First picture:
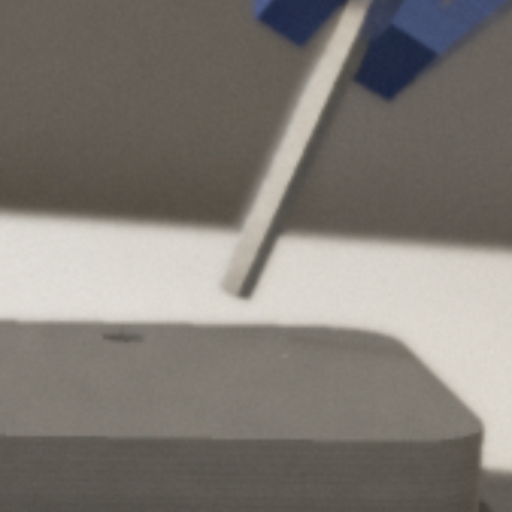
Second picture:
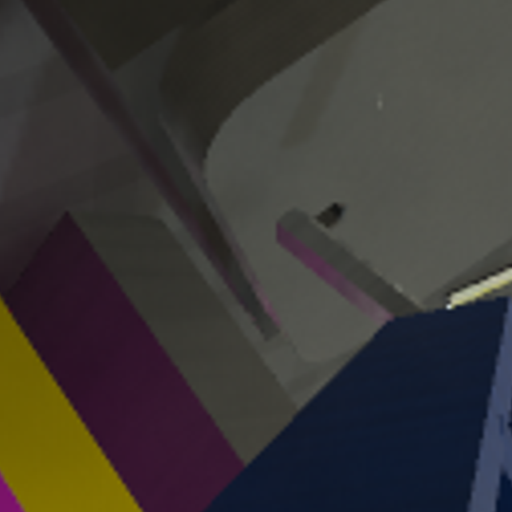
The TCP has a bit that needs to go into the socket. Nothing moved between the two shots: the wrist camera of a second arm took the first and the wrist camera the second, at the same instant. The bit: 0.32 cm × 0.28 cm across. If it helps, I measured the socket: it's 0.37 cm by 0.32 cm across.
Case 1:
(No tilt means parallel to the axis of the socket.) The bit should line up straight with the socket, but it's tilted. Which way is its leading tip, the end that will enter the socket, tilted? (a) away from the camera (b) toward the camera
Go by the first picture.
a
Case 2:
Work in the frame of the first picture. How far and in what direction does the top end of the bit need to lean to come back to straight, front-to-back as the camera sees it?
7° away from the camera
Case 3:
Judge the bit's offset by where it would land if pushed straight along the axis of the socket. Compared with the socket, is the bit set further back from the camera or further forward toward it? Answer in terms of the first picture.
Further back
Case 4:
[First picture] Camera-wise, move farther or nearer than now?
Nearer
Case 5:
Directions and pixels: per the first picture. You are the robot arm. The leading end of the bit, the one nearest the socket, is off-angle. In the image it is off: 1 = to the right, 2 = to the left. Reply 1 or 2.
2
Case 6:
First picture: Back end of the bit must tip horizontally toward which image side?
Left
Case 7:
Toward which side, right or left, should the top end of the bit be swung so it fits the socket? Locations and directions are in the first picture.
left
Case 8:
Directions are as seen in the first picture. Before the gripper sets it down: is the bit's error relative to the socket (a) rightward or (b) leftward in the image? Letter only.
a
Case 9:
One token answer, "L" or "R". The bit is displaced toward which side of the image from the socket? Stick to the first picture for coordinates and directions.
R
